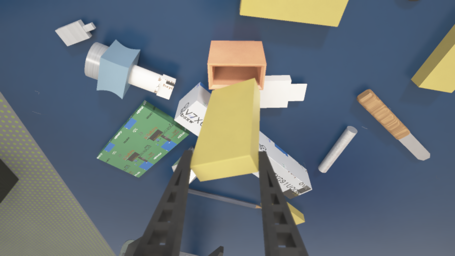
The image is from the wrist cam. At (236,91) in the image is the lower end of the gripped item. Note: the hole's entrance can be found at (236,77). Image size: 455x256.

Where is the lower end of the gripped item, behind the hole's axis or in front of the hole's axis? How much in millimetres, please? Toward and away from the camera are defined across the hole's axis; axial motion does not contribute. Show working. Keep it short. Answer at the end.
Tip at (236,91), hole at (236,77)
Gap along the axis ≈ 9.8 mm
Pushed straight in, it lands at (236,84)
Its miss has a component of 7.1 px away from the viewer
Scale that way ≈ 1.09 px/mm
Offset = 7.1 / 1.09 = 6.5 mm
Answer: 6.5 mm behind
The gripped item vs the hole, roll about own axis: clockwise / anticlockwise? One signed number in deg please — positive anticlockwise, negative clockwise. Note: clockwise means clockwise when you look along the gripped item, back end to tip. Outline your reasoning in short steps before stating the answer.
Across its tip, its midline runs from (216,96) to (256,85)
Matched to the hole, that would run from (214,89) to (257,92)
So it's rolled about 23° anticlockwise
Answer: 23
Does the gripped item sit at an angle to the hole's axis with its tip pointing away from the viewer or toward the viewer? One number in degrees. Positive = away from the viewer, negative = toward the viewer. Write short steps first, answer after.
If it were straight, the gripped item would be seen about 34° from end-on
It's seen about 33° from end-on
Its back end leans 34 - 33 = 1° toward the viewer, so its tip points away from the viewer
Answer: 1
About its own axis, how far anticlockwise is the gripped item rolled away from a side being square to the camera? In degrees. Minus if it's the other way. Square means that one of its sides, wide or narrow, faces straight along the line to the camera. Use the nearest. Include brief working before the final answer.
Across its tip, its midline runs from (216,96) to (256,85)
Square to the camera, that would run from (214,87) to (257,94)
So it's rolled about 29° anticlockwise
Answer: 29
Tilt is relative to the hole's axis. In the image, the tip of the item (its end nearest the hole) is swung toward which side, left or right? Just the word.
right
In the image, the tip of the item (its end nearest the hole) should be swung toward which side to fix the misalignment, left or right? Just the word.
left
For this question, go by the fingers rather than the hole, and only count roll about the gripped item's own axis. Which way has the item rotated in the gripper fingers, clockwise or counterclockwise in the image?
Counterclockwise
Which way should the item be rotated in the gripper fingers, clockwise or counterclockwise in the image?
Clockwise
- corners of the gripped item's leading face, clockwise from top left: (213,90), (254,78), (259,92), (219,103)
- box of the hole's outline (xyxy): [211, 67, 261, 86]
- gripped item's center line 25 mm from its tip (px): (232,110)
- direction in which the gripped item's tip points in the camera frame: [0.12, -0.65, 0.75]
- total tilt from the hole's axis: 6 deg
